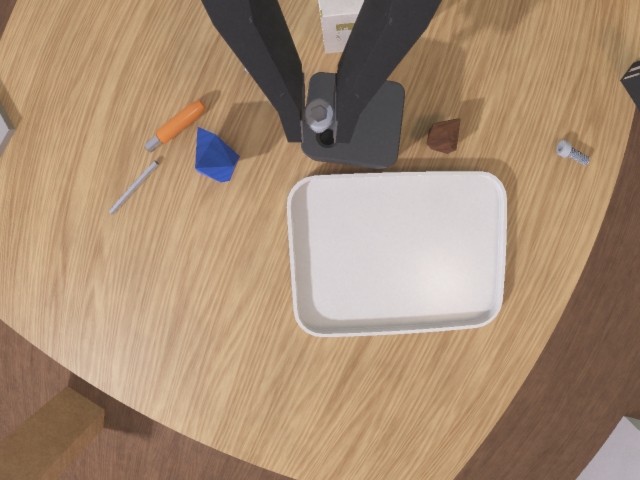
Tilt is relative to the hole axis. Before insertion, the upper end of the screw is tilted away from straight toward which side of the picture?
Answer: Right
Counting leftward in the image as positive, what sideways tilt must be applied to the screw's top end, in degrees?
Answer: 3°
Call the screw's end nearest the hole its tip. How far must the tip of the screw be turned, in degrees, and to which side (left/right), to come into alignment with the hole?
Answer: 3 degrees, right
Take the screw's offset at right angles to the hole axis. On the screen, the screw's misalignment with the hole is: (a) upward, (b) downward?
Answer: (a) upward
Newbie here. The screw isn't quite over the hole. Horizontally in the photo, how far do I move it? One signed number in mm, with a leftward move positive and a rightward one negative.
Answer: -3.0 mm
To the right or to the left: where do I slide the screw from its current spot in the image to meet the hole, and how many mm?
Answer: To the right, 3.0 mm
